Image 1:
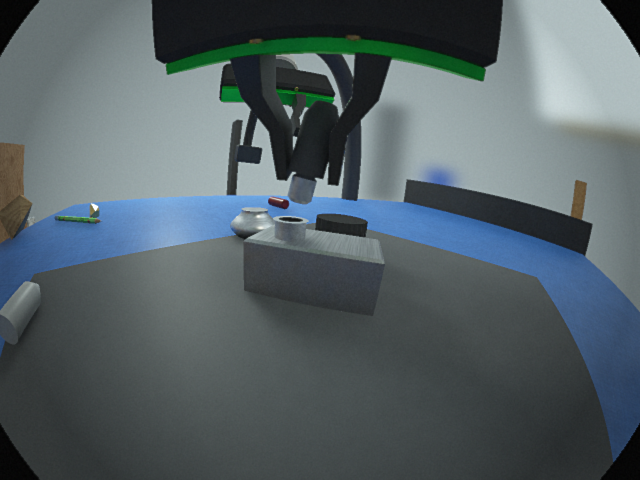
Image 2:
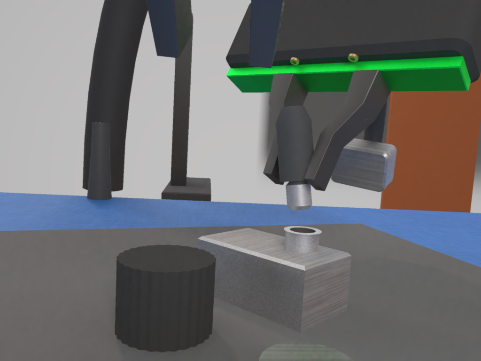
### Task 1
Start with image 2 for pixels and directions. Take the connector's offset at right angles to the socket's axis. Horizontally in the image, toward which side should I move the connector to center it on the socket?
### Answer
The right.

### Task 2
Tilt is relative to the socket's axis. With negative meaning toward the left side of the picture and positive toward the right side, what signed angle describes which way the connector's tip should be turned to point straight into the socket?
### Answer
-8°

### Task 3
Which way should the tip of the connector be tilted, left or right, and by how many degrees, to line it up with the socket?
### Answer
Left, 8 degrees

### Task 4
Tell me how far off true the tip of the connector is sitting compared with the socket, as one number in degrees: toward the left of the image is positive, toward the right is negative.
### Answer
-8°

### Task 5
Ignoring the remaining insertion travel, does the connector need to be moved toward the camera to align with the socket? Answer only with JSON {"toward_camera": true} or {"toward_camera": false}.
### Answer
{"toward_camera": true}

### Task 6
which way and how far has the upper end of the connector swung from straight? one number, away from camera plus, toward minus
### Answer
+6°
